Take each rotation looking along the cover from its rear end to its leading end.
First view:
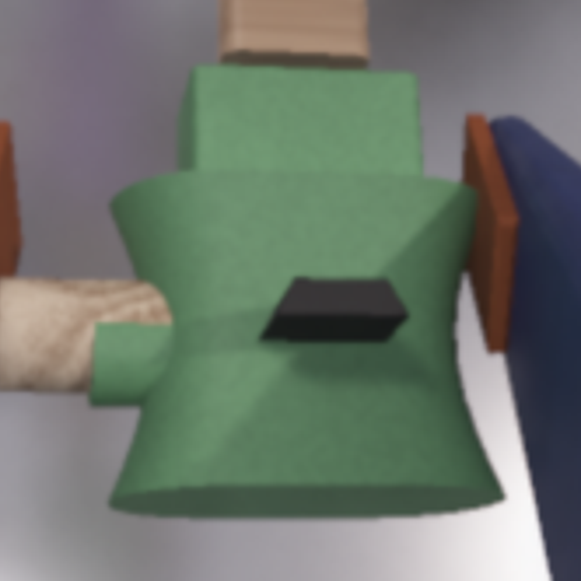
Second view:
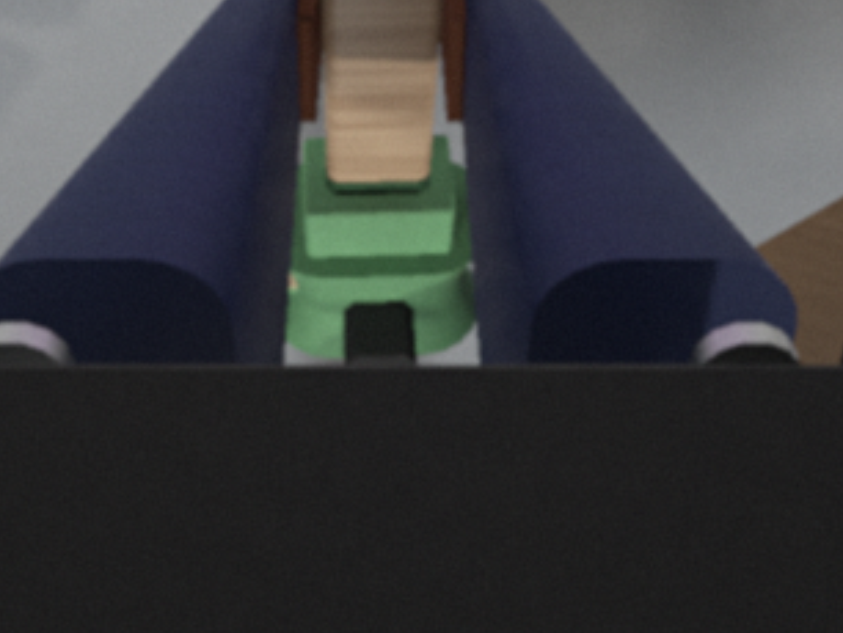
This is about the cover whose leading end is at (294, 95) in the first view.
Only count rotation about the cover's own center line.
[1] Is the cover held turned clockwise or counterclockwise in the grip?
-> Clockwise

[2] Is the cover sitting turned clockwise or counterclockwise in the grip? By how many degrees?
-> Clockwise, 9°
